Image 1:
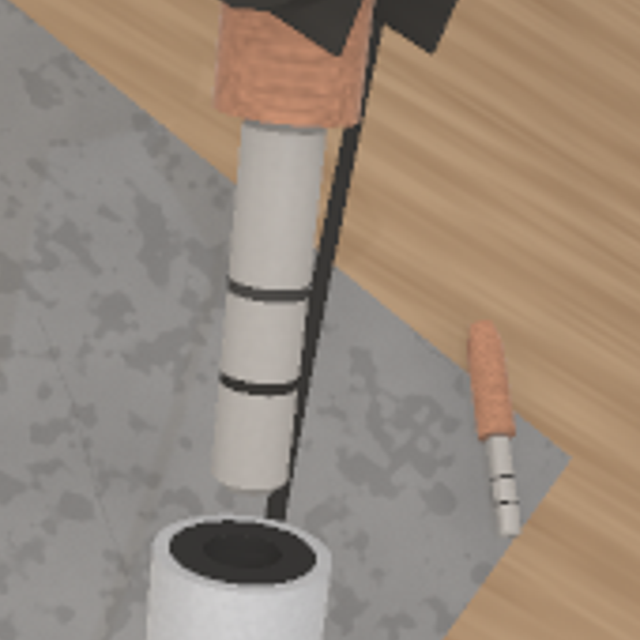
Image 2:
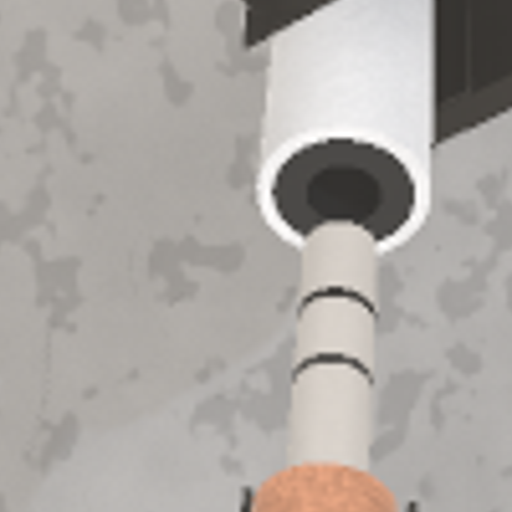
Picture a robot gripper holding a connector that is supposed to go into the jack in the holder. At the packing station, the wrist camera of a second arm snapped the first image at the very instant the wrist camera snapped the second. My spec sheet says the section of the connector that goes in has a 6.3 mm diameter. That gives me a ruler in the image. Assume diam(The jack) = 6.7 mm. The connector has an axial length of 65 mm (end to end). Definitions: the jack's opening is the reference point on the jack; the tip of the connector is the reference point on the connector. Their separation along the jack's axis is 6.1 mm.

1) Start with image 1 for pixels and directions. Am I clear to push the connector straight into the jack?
Yes. It's lined up and straight, so push it straight in.
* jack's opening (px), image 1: [242, 551]
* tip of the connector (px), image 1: [248, 485]
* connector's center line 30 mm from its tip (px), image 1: [285, 113]
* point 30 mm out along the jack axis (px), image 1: [278, 197]
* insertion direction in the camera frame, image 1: [-0.10, 0.90, 0.43]
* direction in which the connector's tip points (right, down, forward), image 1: [-0.10, 0.90, 0.43]
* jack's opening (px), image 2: [343, 194]
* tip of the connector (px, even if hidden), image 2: [341, 242]
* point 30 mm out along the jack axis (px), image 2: [328, 449]
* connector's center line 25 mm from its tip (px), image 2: [328, 460]
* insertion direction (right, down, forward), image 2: [0.03, -0.72, 0.70]
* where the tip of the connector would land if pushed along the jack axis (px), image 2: [343, 195]
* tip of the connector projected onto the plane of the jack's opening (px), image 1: [241, 551]
